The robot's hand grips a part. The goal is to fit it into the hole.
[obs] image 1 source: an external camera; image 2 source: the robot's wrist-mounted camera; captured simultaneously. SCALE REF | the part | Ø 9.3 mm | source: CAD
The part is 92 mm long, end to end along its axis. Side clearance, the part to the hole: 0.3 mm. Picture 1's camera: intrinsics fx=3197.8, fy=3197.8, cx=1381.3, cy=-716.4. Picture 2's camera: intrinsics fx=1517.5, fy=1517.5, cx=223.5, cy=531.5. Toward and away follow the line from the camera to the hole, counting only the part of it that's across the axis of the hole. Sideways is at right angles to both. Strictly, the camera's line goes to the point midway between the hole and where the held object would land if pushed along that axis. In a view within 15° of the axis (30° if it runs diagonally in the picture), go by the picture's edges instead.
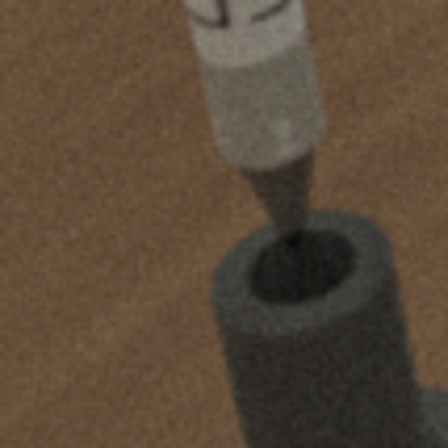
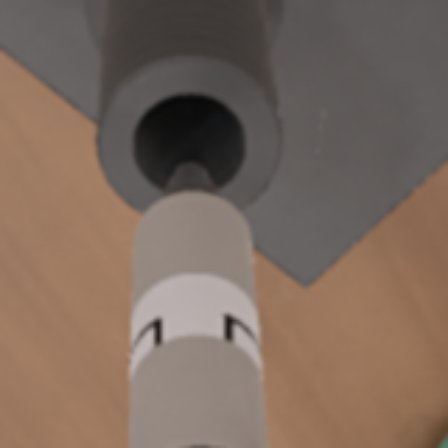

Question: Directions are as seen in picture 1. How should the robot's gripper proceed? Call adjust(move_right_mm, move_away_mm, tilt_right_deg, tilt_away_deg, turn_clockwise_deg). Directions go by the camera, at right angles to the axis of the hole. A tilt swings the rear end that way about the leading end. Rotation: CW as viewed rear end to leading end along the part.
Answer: adjust(0.0, 0.0, 0, 0, 0)
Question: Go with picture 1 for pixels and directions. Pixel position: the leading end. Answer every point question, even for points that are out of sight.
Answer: [297, 252]
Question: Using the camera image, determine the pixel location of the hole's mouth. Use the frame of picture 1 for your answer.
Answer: [301, 267]
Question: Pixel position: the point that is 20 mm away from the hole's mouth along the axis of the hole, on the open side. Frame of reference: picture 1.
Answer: [264, 97]
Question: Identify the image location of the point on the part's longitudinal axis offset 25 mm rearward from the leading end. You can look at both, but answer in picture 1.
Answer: [251, 37]
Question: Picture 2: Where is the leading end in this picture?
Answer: [189, 156]
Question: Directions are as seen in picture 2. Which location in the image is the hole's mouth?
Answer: [189, 146]
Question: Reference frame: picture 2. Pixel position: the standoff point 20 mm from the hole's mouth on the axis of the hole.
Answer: [194, 272]
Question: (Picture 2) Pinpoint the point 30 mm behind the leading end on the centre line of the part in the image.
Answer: [196, 363]
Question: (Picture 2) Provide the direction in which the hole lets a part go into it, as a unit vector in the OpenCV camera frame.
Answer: [-0.04, -0.67, 0.74]
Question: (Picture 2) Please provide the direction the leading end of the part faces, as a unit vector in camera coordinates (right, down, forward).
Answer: [-0.03, -0.67, 0.74]
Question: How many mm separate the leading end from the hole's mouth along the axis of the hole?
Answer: 1.8 mm
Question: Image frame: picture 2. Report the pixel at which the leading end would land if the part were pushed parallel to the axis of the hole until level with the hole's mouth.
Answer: [189, 146]
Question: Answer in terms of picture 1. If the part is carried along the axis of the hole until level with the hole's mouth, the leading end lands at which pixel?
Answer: [300, 267]
